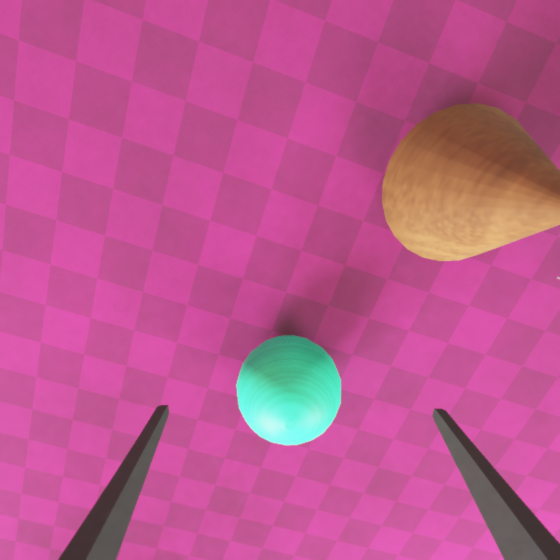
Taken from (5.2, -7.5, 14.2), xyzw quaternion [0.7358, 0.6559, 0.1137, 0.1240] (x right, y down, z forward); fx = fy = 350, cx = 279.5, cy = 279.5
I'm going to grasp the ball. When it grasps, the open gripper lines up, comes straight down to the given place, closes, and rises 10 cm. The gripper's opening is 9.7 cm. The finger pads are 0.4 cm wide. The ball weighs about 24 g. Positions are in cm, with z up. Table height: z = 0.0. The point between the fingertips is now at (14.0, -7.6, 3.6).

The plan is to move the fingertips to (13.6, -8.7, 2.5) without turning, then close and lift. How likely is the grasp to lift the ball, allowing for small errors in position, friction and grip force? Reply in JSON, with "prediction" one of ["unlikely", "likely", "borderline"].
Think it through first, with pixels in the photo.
Open fingertips: (146, 382) and (393, 386)
Their height above the table: 2.5 cm
Way in: clear.
The fingers overlap it by 1.7 cm from their tips.
Width at the pads: 3.9 cm
Once gripped, the pads press on it about 15° from head-on.
Weight: about 24 g
Center of mass: (288, 387), 0.5 cm horizontally from the middle of where it's gripped
The pads can hold that.
Answer: {"prediction": "likely"}
